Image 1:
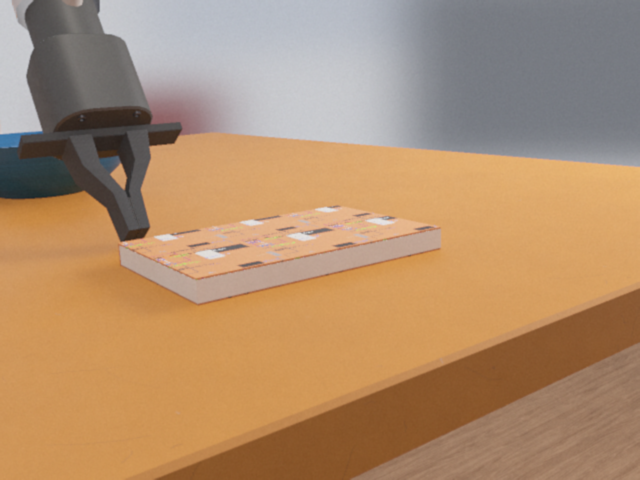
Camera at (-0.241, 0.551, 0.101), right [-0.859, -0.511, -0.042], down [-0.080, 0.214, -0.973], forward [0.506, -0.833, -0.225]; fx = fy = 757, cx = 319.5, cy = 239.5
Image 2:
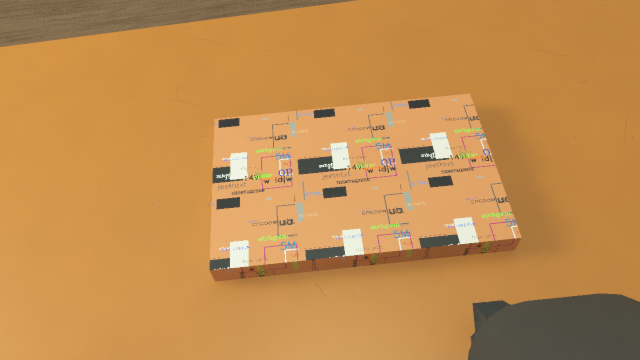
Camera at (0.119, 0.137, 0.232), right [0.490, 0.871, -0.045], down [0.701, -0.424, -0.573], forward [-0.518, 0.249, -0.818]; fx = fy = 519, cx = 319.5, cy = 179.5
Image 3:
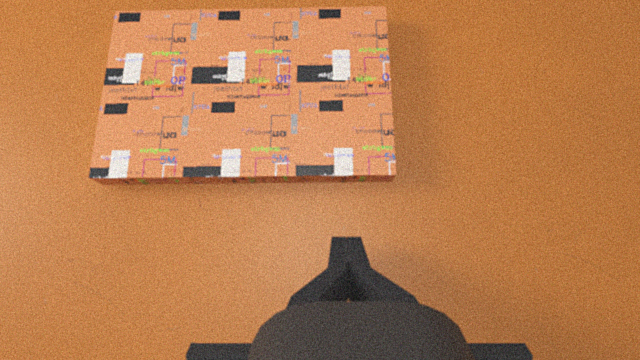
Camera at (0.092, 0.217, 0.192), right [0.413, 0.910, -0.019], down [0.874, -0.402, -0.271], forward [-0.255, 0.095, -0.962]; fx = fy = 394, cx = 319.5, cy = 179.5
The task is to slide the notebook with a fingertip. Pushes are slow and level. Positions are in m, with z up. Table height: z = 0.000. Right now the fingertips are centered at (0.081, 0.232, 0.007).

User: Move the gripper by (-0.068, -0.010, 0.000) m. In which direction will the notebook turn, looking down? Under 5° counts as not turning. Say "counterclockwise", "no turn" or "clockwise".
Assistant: no turn

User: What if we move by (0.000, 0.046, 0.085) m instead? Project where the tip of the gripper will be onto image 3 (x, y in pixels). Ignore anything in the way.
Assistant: (515, 154)
